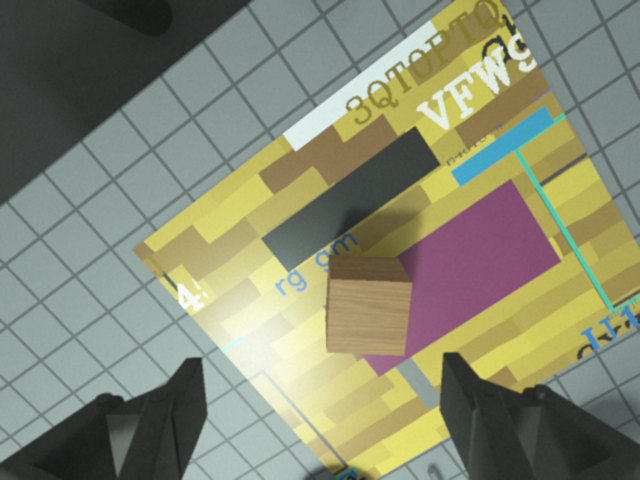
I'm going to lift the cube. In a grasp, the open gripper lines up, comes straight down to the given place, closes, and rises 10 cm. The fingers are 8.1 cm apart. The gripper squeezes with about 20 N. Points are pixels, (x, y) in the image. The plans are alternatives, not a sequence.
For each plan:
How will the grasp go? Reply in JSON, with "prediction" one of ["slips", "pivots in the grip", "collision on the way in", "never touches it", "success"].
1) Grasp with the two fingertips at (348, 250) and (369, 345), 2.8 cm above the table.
{"prediction": "success"}
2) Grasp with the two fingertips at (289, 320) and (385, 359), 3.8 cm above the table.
{"prediction": "slips"}
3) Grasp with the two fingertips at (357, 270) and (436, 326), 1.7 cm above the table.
{"prediction": "collision on the way in"}
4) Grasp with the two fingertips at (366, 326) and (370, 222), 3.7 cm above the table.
{"prediction": "collision on the way in"}
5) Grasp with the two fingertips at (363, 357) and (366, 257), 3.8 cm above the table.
{"prediction": "success"}
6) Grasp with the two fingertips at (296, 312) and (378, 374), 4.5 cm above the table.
{"prediction": "slips"}
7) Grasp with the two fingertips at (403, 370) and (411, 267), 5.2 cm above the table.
{"prediction": "success"}
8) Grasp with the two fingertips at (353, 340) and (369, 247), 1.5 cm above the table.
{"prediction": "success"}
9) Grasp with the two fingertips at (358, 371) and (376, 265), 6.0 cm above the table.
{"prediction": "never touches it"}
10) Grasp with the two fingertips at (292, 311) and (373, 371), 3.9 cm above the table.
{"prediction": "slips"}
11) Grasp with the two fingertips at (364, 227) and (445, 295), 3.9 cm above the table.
{"prediction": "slips"}
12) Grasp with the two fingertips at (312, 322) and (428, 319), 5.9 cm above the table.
{"prediction": "never touches it"}
